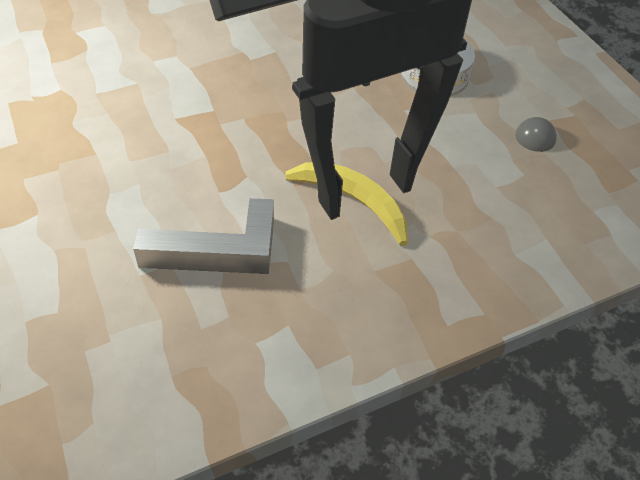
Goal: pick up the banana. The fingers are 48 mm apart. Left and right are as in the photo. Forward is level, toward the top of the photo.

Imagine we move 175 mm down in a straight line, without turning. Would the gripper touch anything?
No
